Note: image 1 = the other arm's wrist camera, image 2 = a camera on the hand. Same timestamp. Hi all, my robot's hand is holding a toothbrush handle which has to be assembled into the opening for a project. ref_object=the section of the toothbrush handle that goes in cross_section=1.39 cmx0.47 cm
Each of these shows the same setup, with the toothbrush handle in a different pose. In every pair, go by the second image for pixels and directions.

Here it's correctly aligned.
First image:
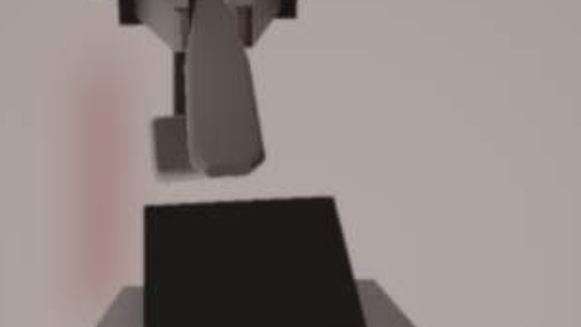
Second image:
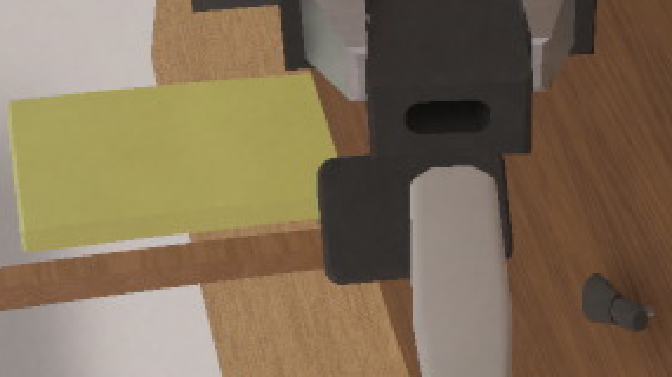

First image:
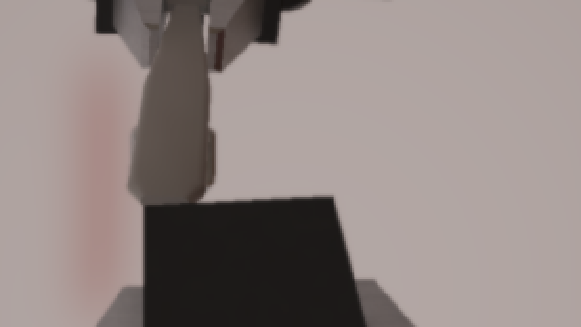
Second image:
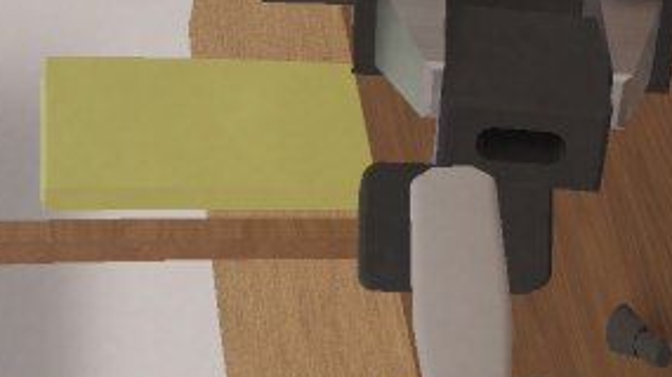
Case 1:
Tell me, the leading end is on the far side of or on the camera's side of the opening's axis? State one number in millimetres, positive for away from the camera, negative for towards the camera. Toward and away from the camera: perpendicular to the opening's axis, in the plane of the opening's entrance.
-0.8
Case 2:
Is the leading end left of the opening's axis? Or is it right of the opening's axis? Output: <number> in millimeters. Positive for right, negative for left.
-11.4
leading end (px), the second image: (452, 174)
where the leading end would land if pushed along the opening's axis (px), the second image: (454, 140)

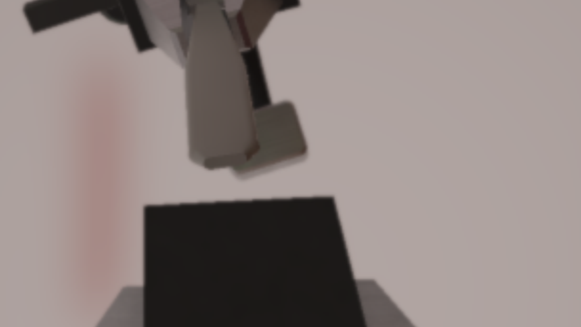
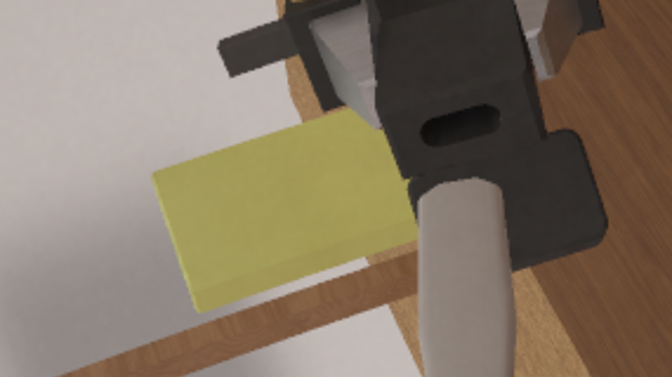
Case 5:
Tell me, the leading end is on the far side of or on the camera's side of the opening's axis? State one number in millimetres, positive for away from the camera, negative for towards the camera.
-4.6
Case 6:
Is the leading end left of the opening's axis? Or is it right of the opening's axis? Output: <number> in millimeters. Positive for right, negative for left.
-1.2
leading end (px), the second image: (459, 188)
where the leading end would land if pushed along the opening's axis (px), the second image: (452, 105)
